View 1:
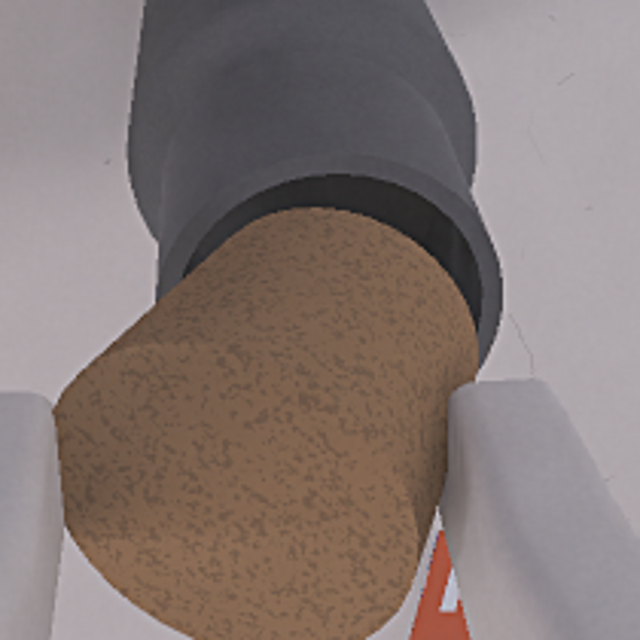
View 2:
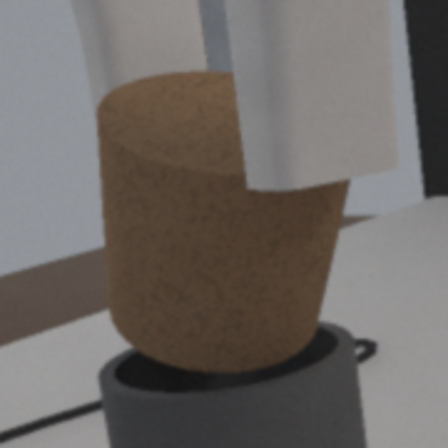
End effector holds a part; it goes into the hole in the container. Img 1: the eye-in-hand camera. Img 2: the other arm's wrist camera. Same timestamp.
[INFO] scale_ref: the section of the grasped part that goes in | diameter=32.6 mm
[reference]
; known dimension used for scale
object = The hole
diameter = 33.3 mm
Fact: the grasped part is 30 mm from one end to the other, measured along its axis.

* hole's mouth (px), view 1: (330,312)
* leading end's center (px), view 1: (335,339)
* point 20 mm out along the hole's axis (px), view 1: (349,416)
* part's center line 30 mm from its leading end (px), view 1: (223,511)
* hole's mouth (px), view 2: (226,353)
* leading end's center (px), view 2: (215,308)
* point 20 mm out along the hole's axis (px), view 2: (207,221)
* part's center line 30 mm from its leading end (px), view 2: (230,119)
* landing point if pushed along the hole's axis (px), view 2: (221,355)
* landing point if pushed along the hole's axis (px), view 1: (329,304)
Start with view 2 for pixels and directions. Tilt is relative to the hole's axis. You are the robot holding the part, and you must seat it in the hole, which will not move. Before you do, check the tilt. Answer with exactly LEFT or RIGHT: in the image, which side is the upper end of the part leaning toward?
RIGHT
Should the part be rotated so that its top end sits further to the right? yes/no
no
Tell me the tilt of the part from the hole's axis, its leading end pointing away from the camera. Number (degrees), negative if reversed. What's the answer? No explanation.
+21
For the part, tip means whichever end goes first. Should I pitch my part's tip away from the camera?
No.
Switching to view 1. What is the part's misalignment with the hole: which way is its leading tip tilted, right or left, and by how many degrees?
Right, 23 degrees
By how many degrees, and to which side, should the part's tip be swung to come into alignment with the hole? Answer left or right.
23 degrees, left
